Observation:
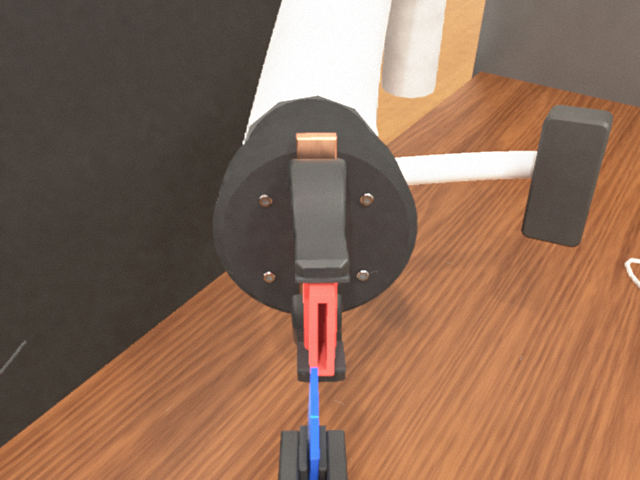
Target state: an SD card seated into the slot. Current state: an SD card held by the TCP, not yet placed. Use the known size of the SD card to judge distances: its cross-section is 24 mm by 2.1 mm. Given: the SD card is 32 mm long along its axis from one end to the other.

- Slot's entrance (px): (322, 337)
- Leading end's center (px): (312, 398)
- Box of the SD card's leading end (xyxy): [307, 367, 317, 426]
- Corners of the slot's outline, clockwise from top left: (317, 303), (327, 303), (326, 369), (317, 369)
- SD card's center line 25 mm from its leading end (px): (312, 468)
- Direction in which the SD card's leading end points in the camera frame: [-0.02, -0.47, 0.88]
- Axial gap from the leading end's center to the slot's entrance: 7 mm
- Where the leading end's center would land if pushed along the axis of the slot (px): (311, 382)
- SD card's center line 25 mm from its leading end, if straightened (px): (314, 468)

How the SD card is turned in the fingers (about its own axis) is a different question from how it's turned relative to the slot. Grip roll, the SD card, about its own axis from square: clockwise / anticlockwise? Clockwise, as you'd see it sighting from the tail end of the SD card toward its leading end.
Clockwise

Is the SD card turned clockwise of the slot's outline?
Yes.

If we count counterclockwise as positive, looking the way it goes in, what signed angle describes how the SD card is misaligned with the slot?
-3°

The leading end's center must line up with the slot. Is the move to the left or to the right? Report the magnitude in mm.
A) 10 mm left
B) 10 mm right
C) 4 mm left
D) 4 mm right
D

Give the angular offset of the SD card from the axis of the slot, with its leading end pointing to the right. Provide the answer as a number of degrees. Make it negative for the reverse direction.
+1

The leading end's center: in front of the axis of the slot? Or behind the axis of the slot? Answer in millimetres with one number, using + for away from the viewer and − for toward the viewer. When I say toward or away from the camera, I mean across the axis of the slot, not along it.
+17

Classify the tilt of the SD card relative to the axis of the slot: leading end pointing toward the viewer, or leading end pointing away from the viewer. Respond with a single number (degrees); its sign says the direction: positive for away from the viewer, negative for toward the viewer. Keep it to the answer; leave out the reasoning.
0
